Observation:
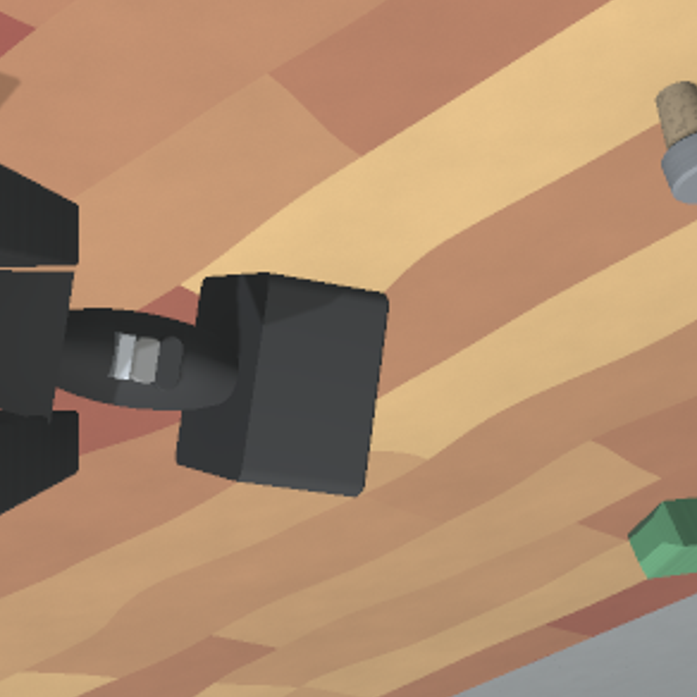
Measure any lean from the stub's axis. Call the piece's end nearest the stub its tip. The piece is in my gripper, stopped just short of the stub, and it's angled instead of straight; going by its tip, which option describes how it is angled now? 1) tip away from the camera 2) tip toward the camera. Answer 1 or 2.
2
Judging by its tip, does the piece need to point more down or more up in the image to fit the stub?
up
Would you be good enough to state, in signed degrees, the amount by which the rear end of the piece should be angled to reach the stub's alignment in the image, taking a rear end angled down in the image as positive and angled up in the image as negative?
+12°
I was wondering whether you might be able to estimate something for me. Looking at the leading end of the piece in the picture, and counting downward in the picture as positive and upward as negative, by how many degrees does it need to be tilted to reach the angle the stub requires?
-12°
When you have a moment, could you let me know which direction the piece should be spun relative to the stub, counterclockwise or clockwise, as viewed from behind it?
Counterclockwise
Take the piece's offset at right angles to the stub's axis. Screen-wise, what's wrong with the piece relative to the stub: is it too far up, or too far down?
It's too far up on the screen.
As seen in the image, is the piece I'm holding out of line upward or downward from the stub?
upward
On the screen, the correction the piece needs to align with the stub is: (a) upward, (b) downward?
(b) downward
